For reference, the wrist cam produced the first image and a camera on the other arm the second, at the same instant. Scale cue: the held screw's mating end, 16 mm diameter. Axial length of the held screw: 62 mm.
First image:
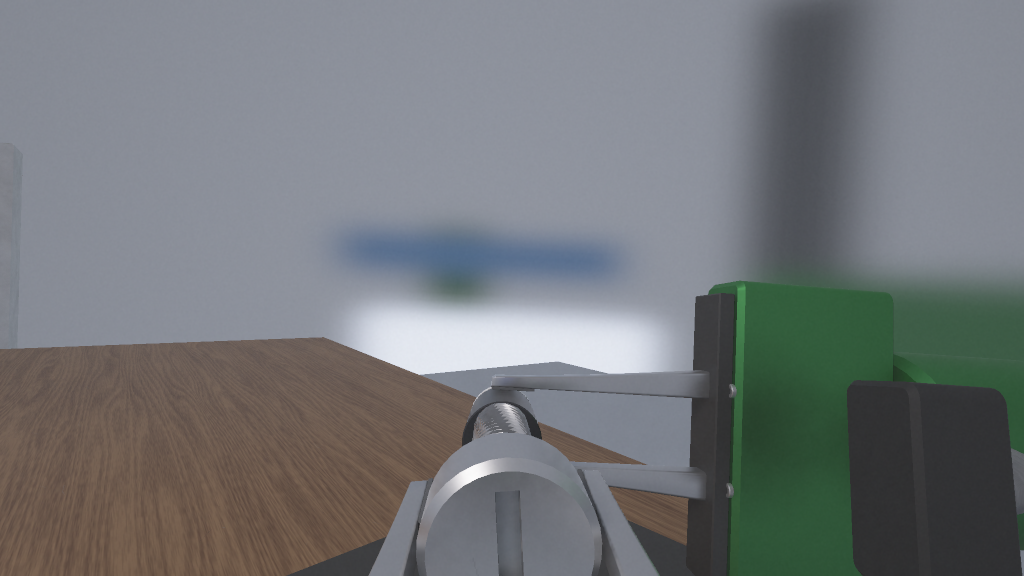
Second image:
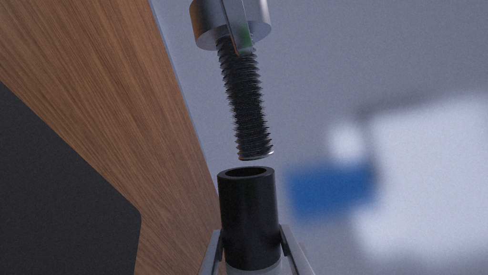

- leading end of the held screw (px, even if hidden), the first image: (500, 428)
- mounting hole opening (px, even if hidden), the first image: (502, 442)
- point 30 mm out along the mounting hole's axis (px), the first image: (502, 472)
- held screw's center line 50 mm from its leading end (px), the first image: (507, 516)
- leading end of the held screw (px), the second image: (256, 156)
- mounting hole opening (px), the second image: (245, 171)
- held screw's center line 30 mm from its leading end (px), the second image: (242, 84)
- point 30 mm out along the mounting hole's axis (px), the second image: (239, 99)
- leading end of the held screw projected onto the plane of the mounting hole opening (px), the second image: (257, 170)
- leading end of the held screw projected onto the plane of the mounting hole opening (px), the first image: (500, 424)

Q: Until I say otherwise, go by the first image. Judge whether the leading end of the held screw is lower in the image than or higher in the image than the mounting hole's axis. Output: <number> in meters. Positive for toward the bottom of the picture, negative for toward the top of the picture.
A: -0.0051

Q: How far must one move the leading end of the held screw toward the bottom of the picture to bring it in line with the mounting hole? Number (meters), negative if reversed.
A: +0.0051

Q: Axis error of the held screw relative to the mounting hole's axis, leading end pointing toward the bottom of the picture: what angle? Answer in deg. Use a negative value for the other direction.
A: -6

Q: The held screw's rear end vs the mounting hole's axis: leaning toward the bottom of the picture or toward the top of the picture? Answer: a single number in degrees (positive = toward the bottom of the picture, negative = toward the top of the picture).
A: +6

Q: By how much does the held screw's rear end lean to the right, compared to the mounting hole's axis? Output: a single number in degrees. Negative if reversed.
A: +1

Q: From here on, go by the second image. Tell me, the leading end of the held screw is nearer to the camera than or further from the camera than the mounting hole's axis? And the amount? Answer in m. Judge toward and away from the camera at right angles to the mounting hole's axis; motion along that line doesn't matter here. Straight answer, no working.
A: further, 0.0008 m

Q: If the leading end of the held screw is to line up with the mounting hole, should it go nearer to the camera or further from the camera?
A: nearer

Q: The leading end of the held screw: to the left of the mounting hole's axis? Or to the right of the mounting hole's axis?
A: right

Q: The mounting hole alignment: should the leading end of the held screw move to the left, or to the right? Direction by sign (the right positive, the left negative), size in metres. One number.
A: -0.0051
